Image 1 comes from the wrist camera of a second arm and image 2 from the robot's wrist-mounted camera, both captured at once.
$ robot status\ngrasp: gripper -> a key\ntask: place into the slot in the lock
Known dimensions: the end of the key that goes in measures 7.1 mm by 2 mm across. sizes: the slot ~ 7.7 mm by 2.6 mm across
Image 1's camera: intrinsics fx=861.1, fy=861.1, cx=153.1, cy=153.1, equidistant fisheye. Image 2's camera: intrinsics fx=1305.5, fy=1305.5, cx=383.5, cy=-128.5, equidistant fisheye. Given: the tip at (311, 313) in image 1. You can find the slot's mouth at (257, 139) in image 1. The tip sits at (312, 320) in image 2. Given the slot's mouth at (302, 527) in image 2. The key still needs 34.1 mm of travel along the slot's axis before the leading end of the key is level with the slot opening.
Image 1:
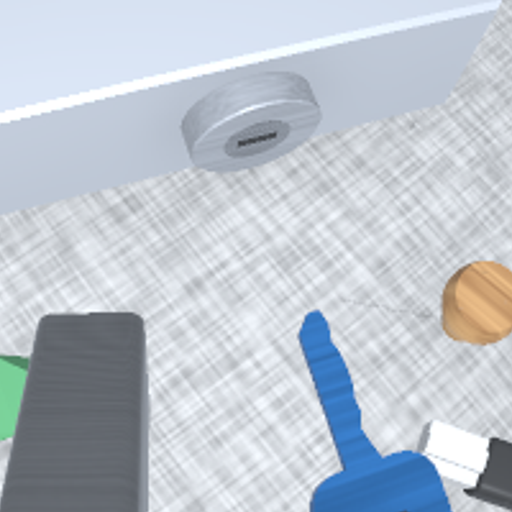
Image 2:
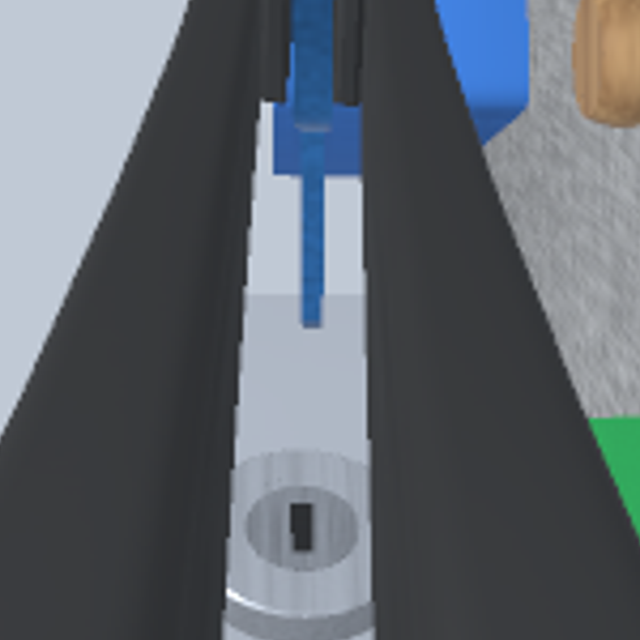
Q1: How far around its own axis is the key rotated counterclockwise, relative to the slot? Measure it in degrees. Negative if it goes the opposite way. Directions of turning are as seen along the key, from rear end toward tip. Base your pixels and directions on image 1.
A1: -2
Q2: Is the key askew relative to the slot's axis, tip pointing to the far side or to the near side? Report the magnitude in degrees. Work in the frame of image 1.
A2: Far side, 1°
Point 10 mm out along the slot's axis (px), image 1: (274, 186)
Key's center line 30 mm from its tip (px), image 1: (369, 478)
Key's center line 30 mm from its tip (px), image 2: (314, 58)
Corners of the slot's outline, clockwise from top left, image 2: (290, 502), (312, 502), (314, 552), (291, 552)
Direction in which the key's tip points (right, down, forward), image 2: [-0.03, 0.93, 0.38]
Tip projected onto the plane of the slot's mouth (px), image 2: (307, 535)
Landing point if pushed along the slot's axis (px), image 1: (250, 142)
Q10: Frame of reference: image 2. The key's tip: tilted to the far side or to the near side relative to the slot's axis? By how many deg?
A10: 0°
